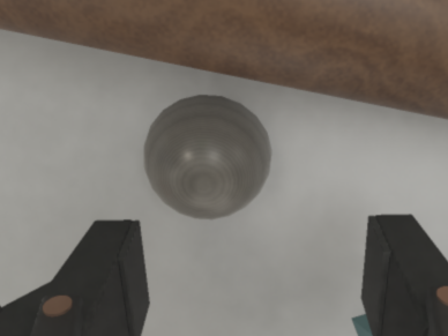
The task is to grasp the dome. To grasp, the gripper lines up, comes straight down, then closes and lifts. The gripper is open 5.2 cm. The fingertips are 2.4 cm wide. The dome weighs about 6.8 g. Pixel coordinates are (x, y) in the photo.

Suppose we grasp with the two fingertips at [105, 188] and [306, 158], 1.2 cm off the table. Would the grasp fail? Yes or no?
Yes
